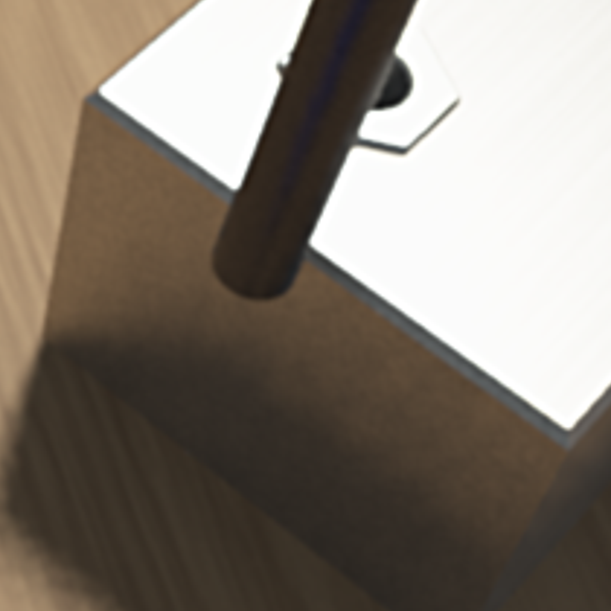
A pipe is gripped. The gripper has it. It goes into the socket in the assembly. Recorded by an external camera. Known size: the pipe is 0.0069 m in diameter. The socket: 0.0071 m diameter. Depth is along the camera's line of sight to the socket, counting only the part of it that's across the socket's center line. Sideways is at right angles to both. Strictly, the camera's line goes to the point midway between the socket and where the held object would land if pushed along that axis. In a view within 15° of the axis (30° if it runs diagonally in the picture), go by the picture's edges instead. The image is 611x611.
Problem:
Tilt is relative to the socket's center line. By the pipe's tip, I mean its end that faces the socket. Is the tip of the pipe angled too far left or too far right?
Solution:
Too far left
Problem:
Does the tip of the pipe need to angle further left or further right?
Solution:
Further right
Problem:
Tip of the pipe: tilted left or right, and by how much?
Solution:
Left by 4°
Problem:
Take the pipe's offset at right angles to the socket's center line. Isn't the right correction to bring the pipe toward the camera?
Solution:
No
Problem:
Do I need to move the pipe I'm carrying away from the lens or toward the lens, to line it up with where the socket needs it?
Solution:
I need to move it away from the lens.
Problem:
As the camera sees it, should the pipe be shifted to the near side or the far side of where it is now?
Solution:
the far side
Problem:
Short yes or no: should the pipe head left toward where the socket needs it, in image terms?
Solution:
No
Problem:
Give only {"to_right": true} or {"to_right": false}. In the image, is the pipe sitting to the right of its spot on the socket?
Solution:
{"to_right": false}
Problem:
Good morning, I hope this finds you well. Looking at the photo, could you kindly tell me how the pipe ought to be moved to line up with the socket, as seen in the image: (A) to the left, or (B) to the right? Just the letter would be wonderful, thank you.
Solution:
B
